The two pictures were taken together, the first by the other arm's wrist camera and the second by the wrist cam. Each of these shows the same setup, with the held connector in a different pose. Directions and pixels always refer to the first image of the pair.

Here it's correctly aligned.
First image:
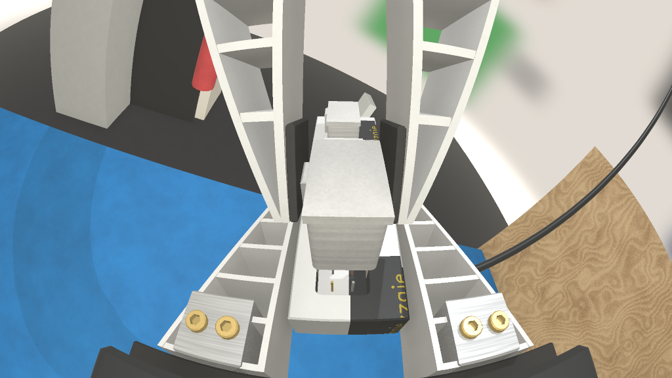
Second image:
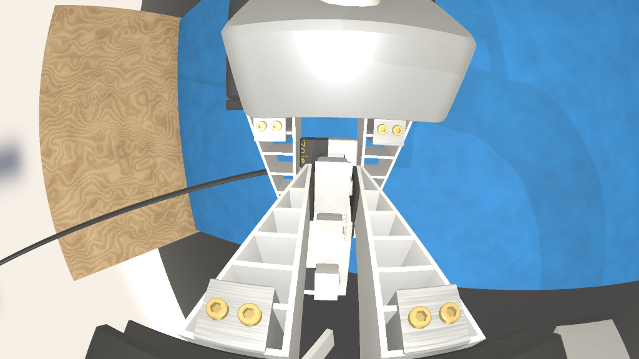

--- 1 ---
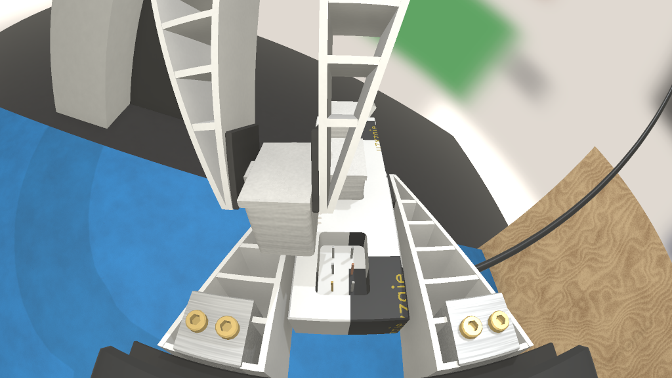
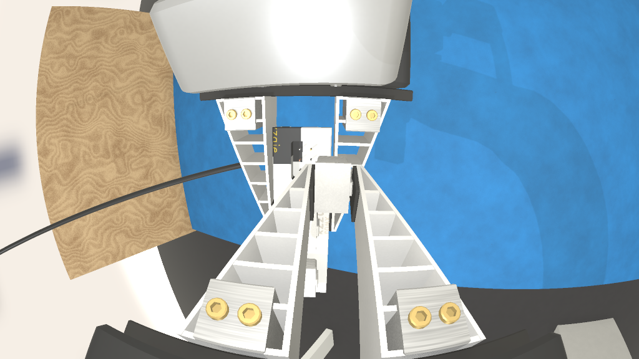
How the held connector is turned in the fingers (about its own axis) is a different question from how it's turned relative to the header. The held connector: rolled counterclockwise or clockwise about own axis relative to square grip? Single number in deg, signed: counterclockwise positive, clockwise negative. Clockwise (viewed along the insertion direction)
0
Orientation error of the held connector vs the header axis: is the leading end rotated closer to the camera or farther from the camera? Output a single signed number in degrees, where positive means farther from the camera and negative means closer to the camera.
-3
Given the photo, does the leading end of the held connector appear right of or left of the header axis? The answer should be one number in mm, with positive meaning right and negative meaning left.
-13.6
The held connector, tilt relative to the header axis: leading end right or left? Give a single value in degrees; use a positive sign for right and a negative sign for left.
-1
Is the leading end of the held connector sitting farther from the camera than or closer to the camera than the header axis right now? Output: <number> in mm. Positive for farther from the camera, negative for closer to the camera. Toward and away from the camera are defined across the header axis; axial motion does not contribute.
8.0
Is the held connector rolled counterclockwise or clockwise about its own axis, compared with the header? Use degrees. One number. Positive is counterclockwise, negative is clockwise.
0
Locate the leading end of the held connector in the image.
x=291, y=224
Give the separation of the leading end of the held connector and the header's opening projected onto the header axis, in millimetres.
9.2

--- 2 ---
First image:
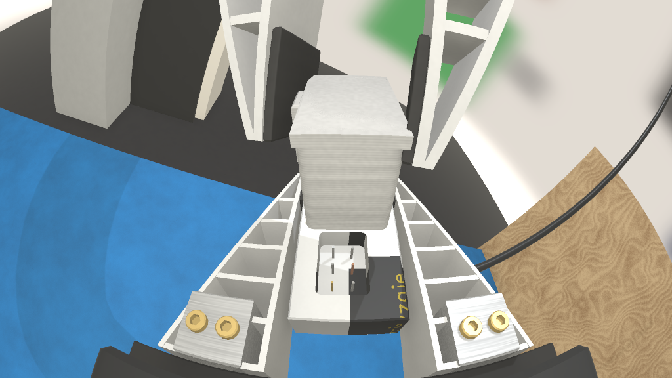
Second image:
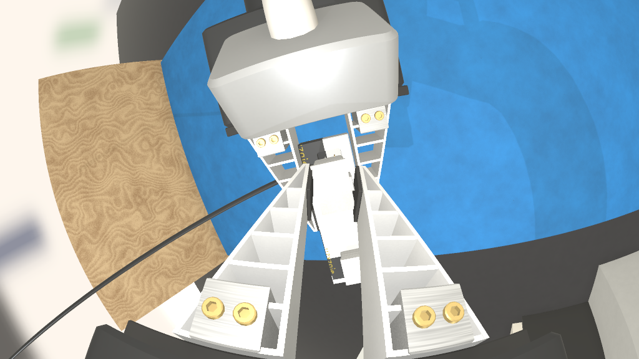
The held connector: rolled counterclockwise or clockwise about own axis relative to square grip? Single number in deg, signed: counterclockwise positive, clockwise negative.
15
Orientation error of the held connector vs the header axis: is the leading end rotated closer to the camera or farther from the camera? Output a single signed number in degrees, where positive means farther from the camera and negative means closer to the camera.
0
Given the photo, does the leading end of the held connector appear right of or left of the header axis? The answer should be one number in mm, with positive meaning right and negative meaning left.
0.0
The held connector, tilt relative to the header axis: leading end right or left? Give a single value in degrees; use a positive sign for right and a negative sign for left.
0
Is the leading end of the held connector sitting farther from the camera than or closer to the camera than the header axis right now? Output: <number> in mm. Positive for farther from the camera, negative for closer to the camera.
-0.1
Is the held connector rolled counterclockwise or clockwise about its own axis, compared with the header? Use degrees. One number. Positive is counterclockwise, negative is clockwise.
0
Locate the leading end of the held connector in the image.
x=346, y=189
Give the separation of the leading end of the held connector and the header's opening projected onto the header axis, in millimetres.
29.3

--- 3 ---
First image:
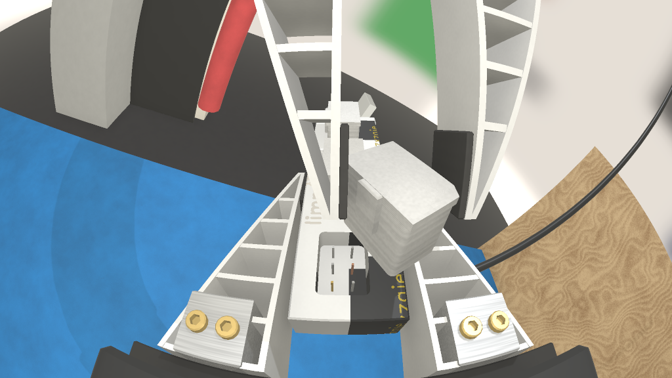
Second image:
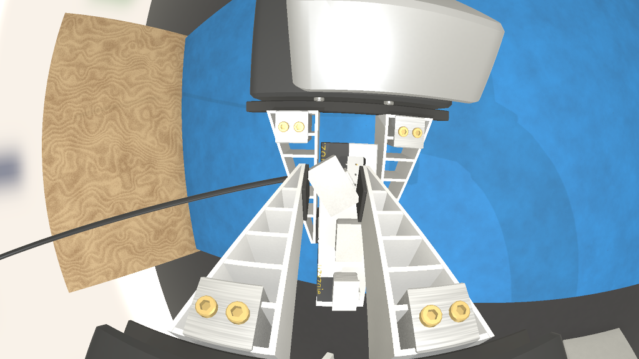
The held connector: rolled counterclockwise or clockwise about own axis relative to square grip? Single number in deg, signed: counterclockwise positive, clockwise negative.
32
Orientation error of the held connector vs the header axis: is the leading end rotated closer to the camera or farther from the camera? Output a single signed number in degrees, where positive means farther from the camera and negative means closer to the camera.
-3
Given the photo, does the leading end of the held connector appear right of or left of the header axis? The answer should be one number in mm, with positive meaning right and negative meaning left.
10.8
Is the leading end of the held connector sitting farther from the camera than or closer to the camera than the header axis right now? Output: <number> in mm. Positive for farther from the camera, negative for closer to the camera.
2.6
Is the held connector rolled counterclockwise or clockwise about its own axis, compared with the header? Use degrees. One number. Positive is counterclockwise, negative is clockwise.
32
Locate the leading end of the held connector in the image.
x=387, y=235
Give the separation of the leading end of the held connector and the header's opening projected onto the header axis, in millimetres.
12.5

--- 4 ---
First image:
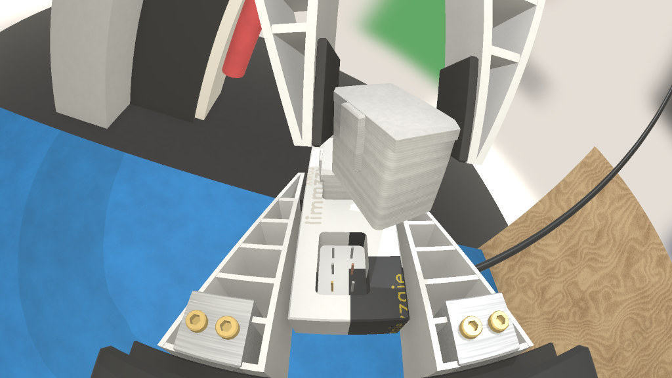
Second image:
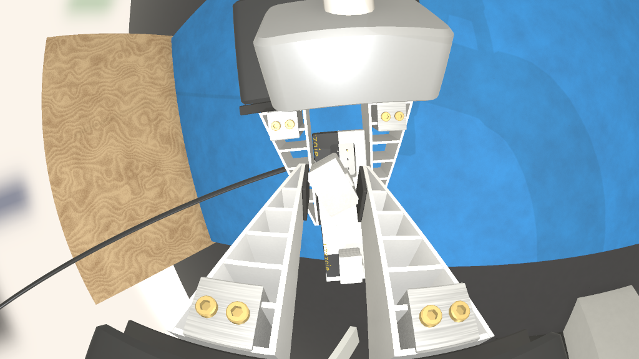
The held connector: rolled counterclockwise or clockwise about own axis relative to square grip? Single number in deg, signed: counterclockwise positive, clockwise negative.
32
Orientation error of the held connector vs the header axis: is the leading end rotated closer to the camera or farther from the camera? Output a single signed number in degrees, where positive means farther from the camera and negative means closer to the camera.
-3
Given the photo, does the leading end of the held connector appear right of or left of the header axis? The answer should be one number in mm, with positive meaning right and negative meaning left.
6.8
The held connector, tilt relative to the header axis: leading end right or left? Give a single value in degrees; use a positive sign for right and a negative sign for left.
-1
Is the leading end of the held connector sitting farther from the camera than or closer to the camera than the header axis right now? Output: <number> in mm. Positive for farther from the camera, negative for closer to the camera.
3.8
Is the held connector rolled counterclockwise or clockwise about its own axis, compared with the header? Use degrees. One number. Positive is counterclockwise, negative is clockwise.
25
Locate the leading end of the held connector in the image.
x=379, y=188
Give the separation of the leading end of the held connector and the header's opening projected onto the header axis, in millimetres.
26.7
